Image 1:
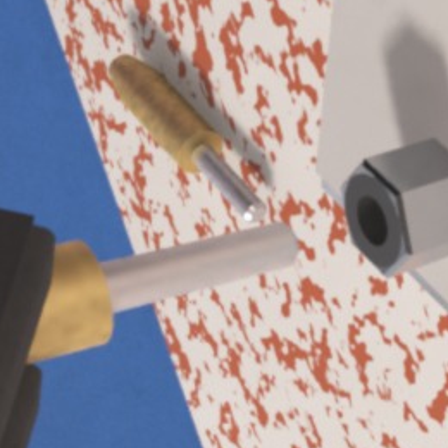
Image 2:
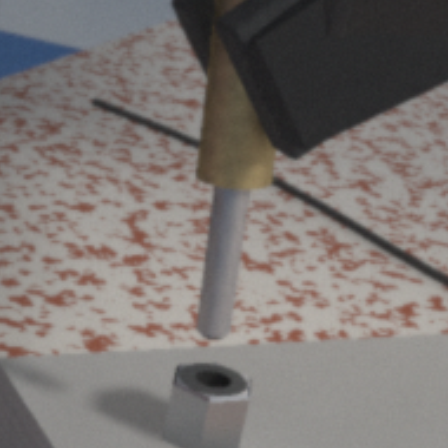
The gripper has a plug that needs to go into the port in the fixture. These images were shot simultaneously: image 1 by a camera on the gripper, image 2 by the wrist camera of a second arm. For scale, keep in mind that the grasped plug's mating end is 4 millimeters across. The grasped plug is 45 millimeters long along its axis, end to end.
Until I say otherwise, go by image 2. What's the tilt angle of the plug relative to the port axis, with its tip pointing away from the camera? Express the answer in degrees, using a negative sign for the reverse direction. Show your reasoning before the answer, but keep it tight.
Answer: If it were straight, the plug would be seen about 66° from end-on
It's seen about 69° from end-on
Its rear end leans 69 - 66 = 3° farther from the camera, so its tip points closer to the camera
So: -3

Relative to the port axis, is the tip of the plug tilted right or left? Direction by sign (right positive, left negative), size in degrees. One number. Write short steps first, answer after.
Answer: Tip at (212, 335)
20 mm back along its center line: (235, 160)
If it were straight, that would be at (246, 163)
The difference has a component of 11.1 px left
At about 9.35 px/mm, that's 11.1 / 9.35 = 1.2 mm
Its rear end leans asin(1.2 / 20) = 3° that way, so its tip points right
So: 3

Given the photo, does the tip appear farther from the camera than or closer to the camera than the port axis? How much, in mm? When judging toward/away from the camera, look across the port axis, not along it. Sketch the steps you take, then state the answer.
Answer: Image 2: tip at (212, 335), port at (213, 379)
Image 1: tip at (290, 242), port at (372, 220)
Let g be the gap along the axis, d the offset away from image 2's camera, and s the offset to the right in image 2
s ≈ -1.1 mm
In image 2 it looks 5.0 mm out along the axis: 0.9 g + 0.43 d = 5.0
In image 1 it looks 7.2 mm out along the axis: 0.86 g - 0.49 d - 0.13 s = 7.2
Solving: g = 6.8 mm, d = -2.5 mm
So: closer, 2.5 mm
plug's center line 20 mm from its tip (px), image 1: (64, 298)
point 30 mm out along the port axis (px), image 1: (39, 331)
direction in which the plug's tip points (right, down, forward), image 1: [0.78, -0.24, 0.58]
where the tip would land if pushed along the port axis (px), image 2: (202, 387)
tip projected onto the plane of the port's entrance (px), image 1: (355, 221)

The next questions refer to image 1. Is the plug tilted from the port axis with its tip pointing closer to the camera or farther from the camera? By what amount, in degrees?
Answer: farther, 1°
